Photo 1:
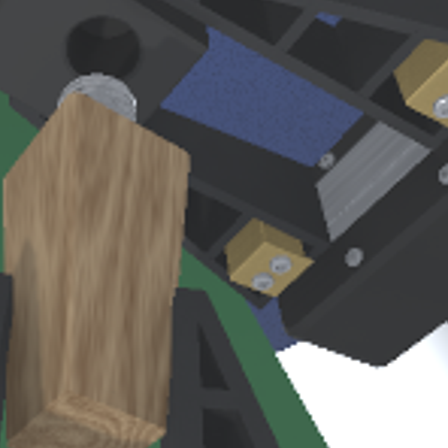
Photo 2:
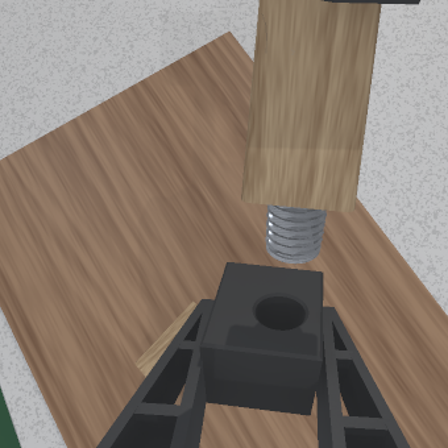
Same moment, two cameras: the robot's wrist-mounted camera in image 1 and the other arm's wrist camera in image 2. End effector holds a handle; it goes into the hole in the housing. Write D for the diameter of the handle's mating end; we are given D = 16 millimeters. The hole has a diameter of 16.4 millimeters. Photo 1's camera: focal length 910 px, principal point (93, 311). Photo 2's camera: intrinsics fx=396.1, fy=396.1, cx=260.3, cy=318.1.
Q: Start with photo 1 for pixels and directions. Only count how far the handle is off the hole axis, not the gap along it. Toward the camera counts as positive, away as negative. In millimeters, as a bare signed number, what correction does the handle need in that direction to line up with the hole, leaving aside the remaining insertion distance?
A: -2.1
